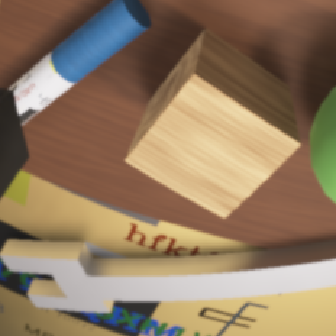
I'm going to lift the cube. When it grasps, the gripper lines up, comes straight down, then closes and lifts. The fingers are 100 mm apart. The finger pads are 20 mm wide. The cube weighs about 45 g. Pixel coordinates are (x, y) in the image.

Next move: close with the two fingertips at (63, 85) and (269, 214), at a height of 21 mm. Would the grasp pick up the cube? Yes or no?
Yes
